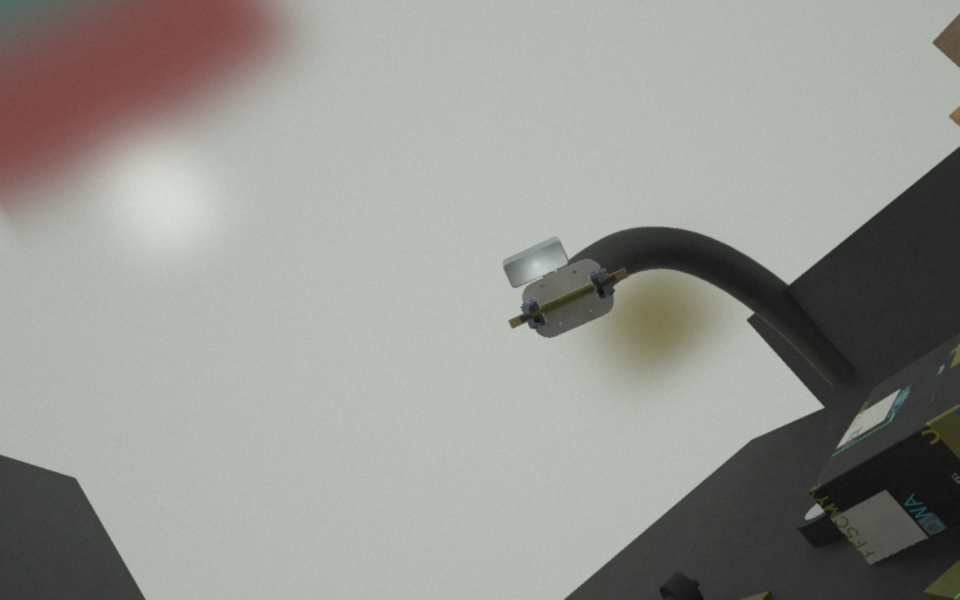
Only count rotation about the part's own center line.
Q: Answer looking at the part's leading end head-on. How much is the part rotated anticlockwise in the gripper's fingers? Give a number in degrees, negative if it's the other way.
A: 0
